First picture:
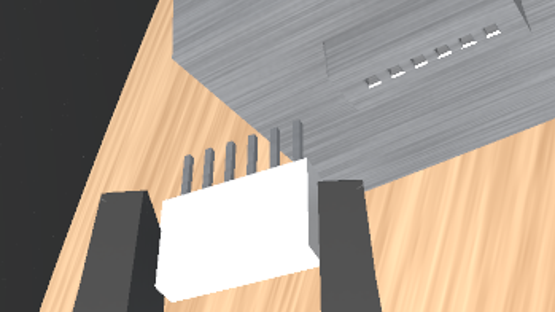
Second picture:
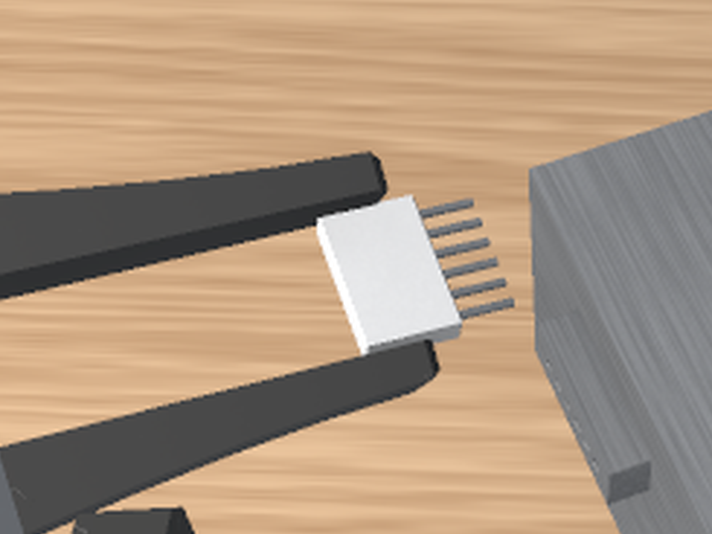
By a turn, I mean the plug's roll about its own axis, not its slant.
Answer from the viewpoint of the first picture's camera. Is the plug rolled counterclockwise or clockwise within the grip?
counterclockwise
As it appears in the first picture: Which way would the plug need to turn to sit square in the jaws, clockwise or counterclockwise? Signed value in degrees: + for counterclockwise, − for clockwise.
-20
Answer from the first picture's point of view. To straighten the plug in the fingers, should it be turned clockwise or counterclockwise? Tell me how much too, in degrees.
clockwise, 20°
